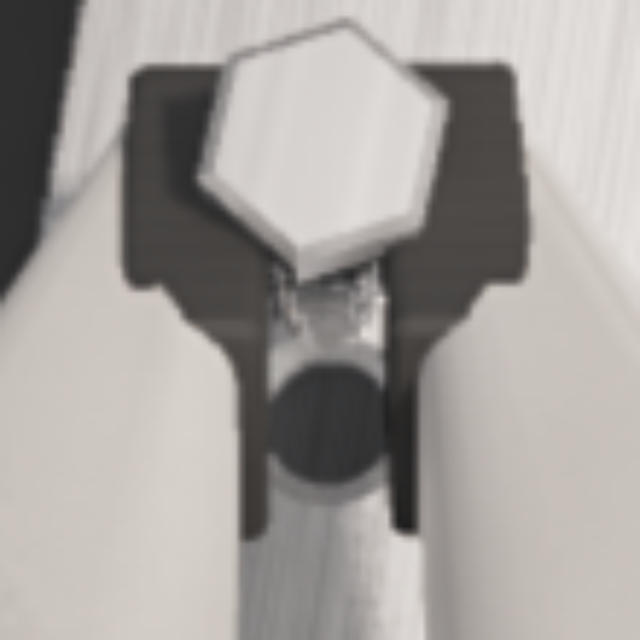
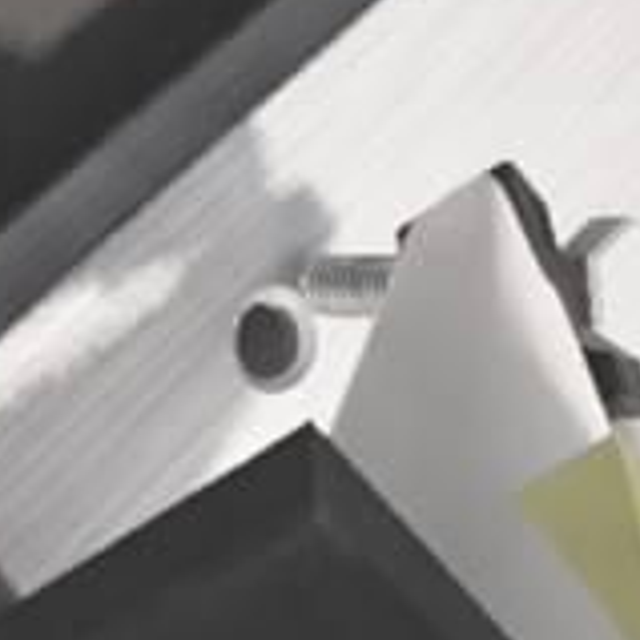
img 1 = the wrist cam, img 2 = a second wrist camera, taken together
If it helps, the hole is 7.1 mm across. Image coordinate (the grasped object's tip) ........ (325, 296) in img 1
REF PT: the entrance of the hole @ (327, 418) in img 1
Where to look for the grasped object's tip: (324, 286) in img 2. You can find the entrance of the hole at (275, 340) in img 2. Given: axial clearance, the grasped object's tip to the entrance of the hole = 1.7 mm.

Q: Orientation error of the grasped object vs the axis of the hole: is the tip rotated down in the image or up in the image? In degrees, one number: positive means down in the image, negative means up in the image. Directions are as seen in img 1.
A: 0
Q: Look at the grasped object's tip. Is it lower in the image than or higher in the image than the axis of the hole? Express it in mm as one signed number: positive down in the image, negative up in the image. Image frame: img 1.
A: -6
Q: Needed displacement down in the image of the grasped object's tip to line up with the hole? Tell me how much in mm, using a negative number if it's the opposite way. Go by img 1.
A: +6
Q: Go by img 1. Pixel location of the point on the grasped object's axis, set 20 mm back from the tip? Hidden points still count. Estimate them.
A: (324, 226)
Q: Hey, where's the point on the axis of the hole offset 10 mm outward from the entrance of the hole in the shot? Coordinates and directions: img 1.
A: (319, 394)
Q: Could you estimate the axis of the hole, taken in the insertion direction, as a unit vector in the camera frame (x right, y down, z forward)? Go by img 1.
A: [0.04, 0.17, 0.98]
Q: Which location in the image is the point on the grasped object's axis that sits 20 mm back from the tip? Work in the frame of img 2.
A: (470, 286)
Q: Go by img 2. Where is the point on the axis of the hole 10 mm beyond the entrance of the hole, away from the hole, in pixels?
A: (340, 339)
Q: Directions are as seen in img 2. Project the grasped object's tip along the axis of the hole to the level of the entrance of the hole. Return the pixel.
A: (313, 286)
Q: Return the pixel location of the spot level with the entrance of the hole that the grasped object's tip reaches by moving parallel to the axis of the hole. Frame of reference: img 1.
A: (326, 302)
